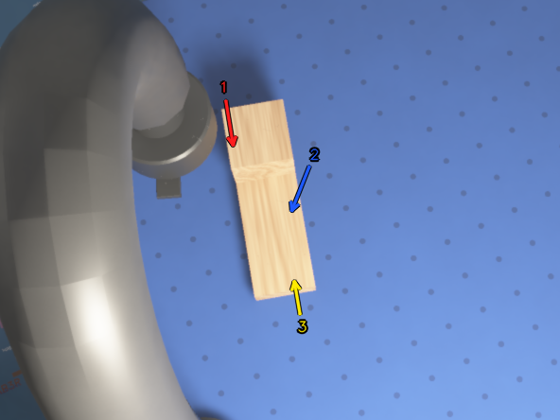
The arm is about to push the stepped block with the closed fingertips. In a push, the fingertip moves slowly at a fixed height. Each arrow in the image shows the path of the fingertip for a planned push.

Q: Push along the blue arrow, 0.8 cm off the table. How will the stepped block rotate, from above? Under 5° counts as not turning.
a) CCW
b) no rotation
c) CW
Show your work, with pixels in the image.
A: The push goes from [309, 166] to [291, 210].
In the image, it goes mostly down.
The center of mass is at [265, 179]. Projected to the push's height, it's at [267, 183].
The push's line passes right of the center of mass.
Pushing down, right of the center of mass, turns it clockwise.
Answer: c
